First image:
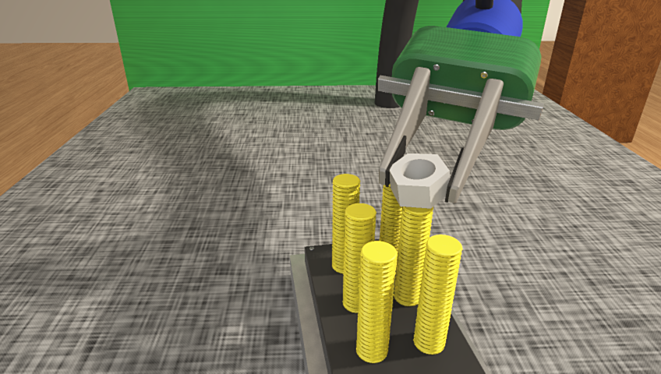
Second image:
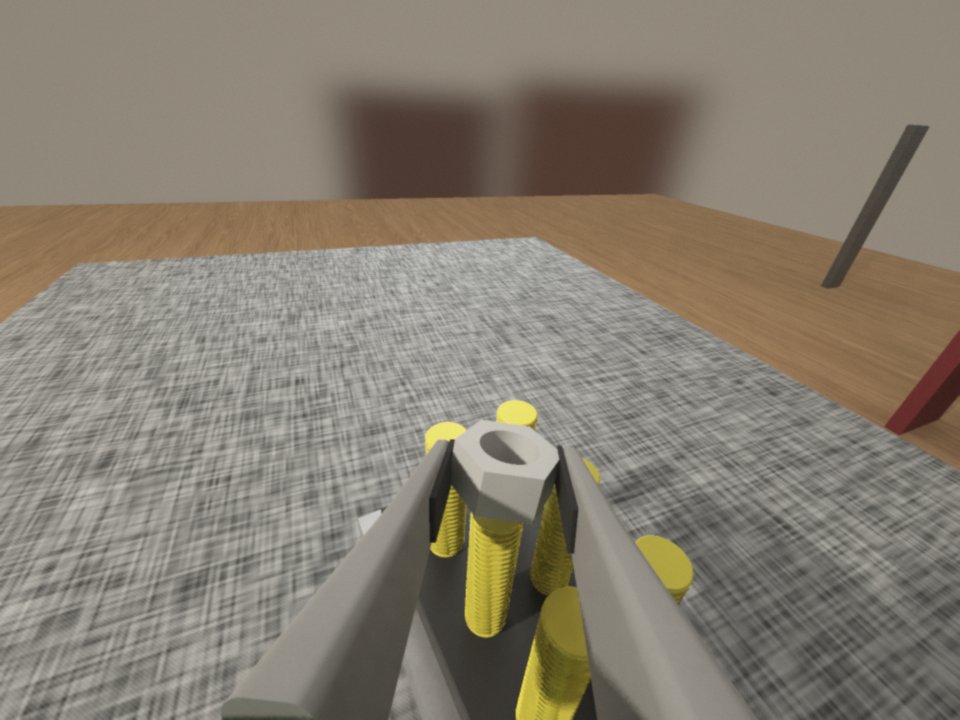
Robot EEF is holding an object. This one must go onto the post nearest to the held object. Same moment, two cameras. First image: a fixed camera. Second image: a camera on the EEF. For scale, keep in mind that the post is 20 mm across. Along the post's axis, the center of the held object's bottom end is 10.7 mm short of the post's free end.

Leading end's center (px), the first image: [419, 190]
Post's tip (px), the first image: [417, 205]
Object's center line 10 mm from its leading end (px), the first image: [418, 178]
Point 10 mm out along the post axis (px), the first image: [419, 191]
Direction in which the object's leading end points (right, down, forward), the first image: [0.19, 0.78, 0.60]
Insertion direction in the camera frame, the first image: [0.00, 0.88, 0.48]
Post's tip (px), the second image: [498, 508]
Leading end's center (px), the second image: [499, 488]
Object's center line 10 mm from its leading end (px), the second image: [505, 464]
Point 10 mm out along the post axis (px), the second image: [500, 489]
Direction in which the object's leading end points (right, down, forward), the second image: [-0.18, 0.93, 0.33]
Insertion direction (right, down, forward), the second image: [-0.05, 0.85, 0.53]
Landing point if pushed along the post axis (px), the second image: [497, 507]
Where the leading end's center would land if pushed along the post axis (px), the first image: [418, 205]

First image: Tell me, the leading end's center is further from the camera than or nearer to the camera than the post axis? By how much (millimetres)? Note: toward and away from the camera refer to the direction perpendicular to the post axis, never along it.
0 mm

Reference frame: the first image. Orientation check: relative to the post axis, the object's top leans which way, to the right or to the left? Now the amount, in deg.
9° left

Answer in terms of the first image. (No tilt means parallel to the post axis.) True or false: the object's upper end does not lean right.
true

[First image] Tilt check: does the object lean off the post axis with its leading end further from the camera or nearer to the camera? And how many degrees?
12° further

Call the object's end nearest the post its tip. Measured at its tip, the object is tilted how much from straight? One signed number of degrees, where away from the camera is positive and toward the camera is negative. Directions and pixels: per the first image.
+12°
